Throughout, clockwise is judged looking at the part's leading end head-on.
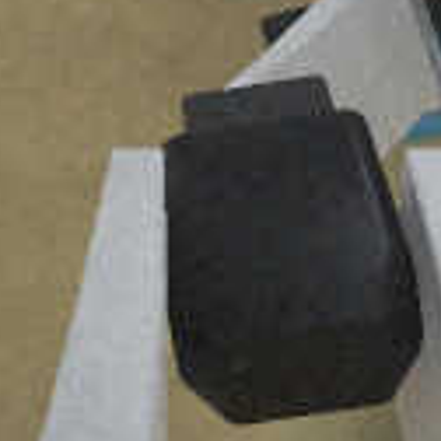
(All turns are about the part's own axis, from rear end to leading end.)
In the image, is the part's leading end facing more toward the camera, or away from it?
Away
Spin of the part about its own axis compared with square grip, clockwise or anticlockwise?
Clockwise
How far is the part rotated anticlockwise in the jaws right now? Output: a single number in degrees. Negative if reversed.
-9
